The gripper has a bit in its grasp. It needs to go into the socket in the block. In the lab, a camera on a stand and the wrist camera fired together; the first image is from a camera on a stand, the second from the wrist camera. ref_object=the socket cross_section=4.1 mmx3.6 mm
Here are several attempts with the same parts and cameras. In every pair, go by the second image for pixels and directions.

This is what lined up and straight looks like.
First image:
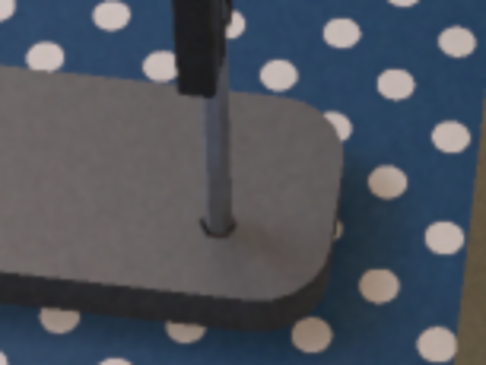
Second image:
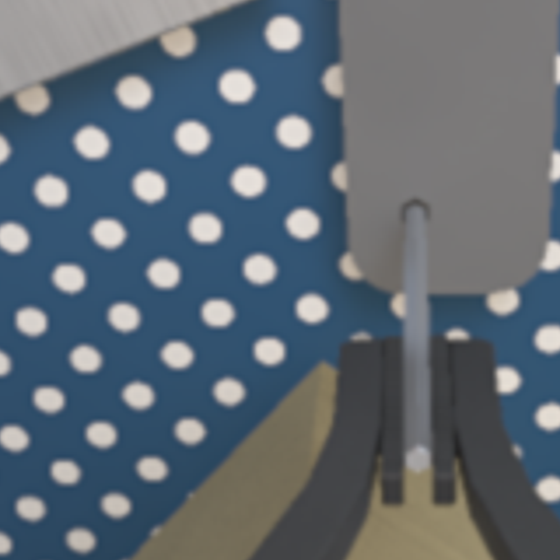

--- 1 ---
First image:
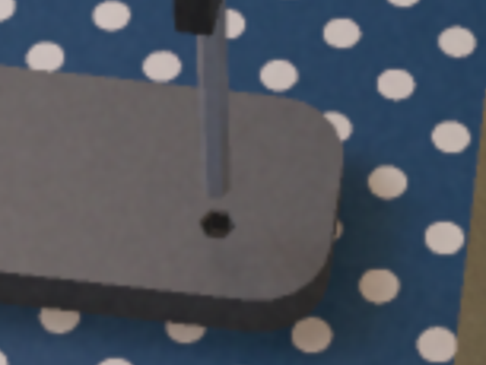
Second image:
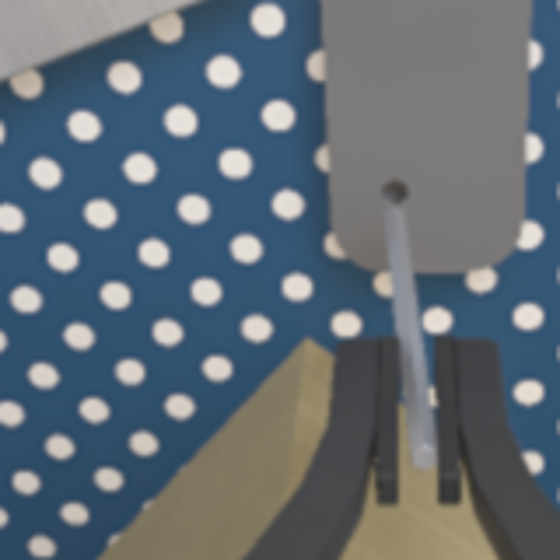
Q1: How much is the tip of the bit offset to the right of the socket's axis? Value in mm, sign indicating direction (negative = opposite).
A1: -0.2
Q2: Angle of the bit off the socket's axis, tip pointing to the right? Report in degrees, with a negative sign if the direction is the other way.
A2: -4
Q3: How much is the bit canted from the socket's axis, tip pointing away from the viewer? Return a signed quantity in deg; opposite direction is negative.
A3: +1
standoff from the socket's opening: 8.1 mm

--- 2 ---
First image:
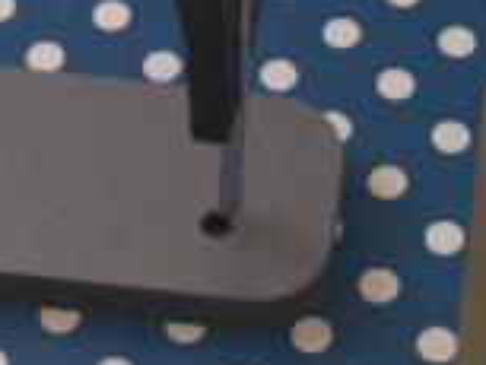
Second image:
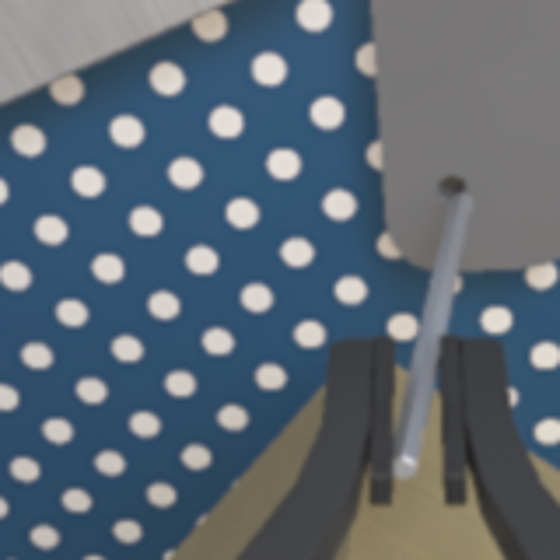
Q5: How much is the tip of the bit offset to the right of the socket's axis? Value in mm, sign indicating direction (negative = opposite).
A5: +1.3
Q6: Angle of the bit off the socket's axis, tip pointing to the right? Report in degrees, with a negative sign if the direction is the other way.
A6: +9
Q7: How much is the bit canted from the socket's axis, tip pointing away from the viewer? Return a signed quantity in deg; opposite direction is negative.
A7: -3
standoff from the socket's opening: 2.2 mm
